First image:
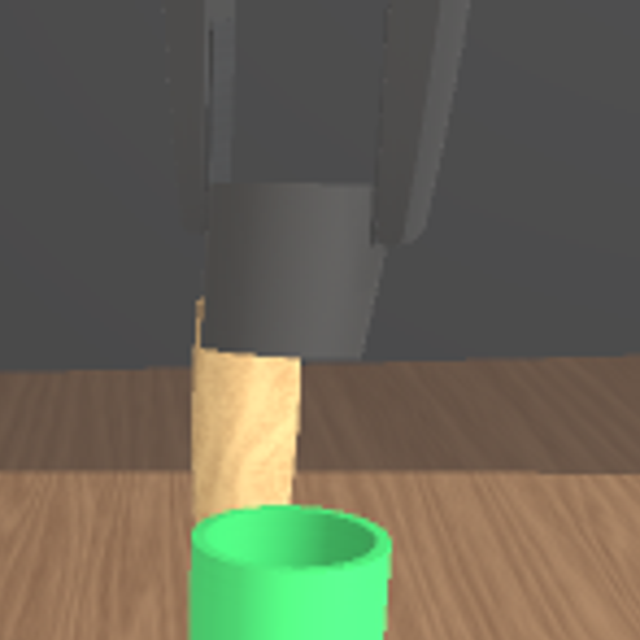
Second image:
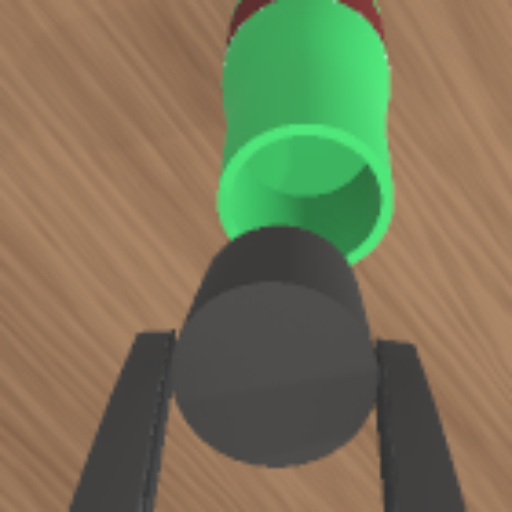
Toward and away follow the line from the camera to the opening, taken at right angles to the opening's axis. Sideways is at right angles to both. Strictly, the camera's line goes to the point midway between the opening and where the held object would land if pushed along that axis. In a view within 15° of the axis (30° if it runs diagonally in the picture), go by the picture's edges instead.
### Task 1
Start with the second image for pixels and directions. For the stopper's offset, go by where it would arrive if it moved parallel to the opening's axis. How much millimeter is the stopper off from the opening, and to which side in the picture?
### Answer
4 mm to the left
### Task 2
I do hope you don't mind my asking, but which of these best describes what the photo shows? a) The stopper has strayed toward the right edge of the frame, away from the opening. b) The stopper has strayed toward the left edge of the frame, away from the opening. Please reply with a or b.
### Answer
b
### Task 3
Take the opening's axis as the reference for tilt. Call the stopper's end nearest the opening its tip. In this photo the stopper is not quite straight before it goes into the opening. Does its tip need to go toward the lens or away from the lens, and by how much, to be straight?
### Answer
Toward the lens, 10.8°
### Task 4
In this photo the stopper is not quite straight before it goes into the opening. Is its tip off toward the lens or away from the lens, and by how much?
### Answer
Away from the lens, 10.8°
